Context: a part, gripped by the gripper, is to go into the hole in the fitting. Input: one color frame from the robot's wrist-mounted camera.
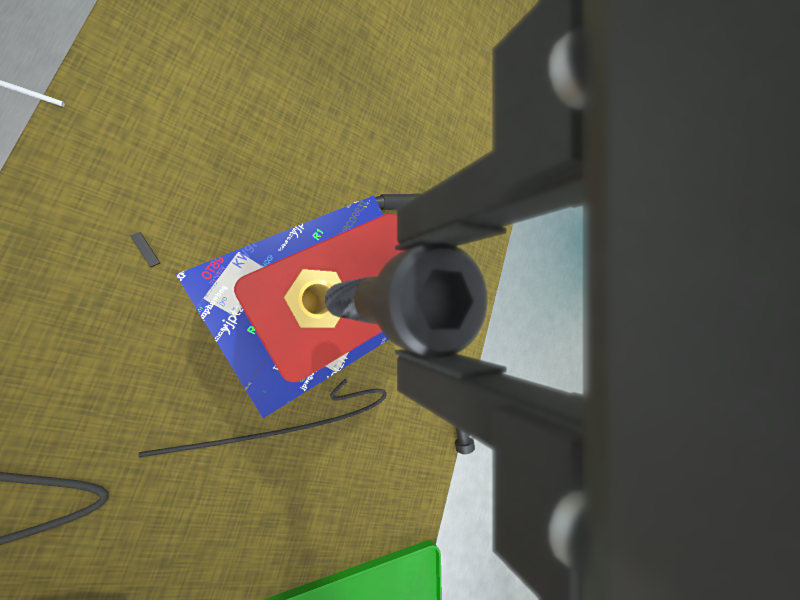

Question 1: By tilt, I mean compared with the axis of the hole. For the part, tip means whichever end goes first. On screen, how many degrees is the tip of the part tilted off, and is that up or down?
2°, up
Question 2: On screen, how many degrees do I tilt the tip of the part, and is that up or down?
2°, down
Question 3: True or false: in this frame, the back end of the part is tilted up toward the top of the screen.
False
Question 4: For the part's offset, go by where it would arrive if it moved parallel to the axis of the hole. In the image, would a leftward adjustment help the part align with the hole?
Yes
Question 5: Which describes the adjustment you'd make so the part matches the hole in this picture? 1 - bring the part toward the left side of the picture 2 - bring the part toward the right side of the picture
1
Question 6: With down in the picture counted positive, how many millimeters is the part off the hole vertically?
2.1 mm
